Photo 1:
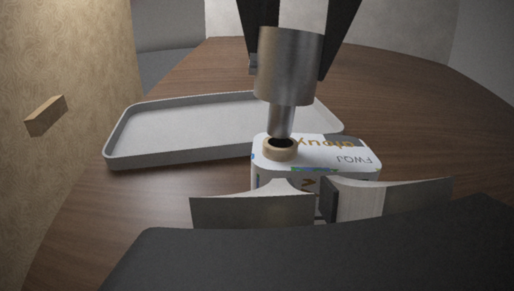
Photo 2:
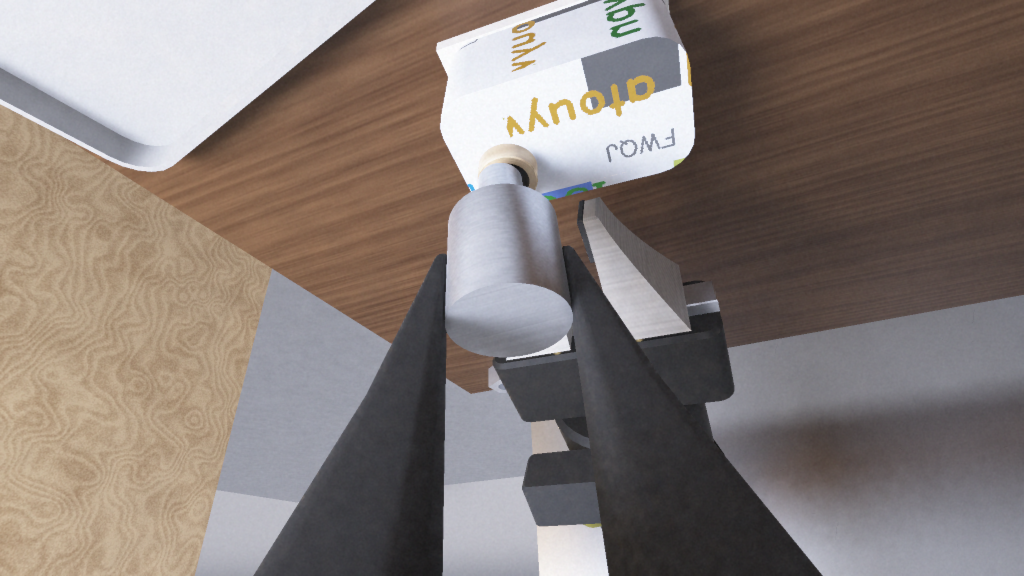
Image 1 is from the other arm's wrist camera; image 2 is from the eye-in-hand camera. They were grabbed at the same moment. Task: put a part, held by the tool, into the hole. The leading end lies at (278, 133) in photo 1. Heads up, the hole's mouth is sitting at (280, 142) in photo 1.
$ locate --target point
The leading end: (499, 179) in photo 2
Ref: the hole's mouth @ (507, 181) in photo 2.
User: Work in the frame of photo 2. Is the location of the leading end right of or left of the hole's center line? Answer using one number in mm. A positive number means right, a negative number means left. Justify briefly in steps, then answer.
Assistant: Leading end at (499, 179), hole at (507, 181)
Gap along the axis ≈ 3.3 mm
Pushed straight in, it lands at (500, 173)
Its miss has a component of 7.6 px left
Scale that way ≈ 3.1 px/mm
Offset = 7.6 / 3.1 = 2.5 mm
=> -2.5
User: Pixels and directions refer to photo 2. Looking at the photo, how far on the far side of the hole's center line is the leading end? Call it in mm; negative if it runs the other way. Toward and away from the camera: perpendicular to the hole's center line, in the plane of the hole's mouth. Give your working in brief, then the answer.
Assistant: Photo 2: leading end at (499, 179), hole at (507, 181)
Photo 1: leading end at (278, 133), hole at (280, 142)
Let g be the gap along the axis, d the offset away from photo 2's camera, and s the offset to the right in photo 2
s ≈ -2.4 mm
In photo 2 it looks -0.5 mm out along the axis: 0.63 g + 0.78 d + 0.01 s = -0.5
In photo 1 it looks 4.6 mm out along the axis: 0.9 g - 0.42 d - 0.12 s = 4.6
Solving: g = 3.3 mm, d = -3.3 mm
=> -3.3
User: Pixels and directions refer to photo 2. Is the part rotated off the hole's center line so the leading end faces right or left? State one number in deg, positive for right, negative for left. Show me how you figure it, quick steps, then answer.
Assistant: Leading end at (499, 179)
50 mm back along its center line: (508, 306)
If it were straight, that would be at (494, 306)
The difference has a component of 13.5 px right
At about 3.97 px/mm, that's 13.5 / 3.97 = 3.4 mm
Its back end leans asin(3.4 / 50) = 4° that way, so its leading end points left
=> -4
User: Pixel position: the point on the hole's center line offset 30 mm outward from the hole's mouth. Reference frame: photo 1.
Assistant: (284, 87)
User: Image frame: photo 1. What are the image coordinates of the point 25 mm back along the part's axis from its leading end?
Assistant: (284, 89)
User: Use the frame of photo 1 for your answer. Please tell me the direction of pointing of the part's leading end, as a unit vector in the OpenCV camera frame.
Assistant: [-0.09, 0.88, 0.47]
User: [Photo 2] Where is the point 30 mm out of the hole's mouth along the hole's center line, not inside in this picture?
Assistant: (505, 248)
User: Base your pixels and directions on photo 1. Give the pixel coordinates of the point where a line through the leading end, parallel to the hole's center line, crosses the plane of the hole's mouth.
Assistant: (278, 138)
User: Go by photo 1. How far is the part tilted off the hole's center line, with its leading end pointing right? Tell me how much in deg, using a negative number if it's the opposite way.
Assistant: -4
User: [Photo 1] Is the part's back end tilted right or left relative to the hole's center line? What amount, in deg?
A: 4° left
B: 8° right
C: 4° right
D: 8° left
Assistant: C
